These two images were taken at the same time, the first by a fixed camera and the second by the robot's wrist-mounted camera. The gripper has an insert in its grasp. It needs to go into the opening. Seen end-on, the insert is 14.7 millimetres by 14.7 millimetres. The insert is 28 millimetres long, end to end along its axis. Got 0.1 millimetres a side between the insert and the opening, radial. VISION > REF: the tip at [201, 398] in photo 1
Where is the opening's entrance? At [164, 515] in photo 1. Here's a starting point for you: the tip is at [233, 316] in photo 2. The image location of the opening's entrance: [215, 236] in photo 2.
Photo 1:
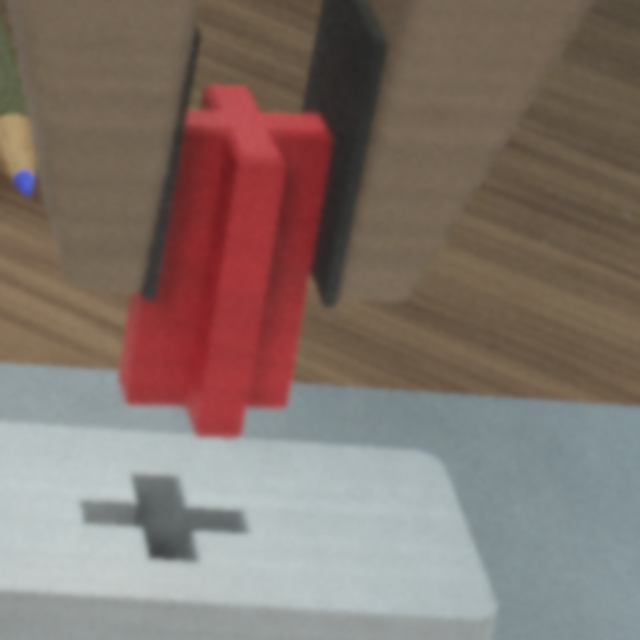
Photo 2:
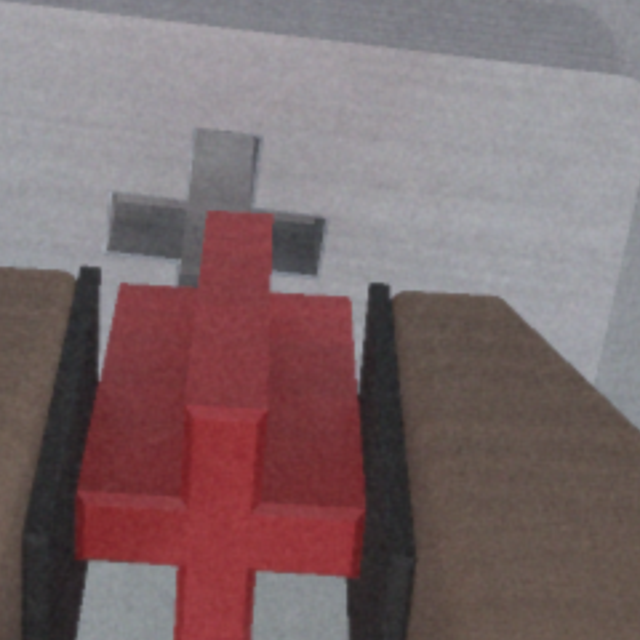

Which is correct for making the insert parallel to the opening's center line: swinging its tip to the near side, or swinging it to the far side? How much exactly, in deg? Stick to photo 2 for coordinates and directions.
far side, 1°
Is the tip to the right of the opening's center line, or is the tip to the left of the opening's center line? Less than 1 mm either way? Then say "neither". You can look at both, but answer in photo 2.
right
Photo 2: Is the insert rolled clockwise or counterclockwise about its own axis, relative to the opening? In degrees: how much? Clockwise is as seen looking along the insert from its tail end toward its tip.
counterclockwise, 4°
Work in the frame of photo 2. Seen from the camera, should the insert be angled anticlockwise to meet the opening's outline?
No
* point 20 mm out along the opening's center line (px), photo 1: [195, 321]
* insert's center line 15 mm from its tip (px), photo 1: [224, 250]
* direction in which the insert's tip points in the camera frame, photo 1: [-0.10, 0.91, 0.41]
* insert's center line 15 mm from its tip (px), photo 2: [226, 424]
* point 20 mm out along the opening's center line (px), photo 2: [206, 356]
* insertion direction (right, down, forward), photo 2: [0.04, -0.43, 0.90]
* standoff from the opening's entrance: 12.5 mm
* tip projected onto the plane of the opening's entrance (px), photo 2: [236, 244]
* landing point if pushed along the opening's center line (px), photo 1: [181, 518]
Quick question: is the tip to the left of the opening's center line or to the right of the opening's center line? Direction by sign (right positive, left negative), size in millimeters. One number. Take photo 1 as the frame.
+1.6
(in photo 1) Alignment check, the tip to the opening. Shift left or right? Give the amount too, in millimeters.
left, 1.6 mm
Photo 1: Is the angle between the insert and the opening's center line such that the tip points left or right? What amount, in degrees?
0°
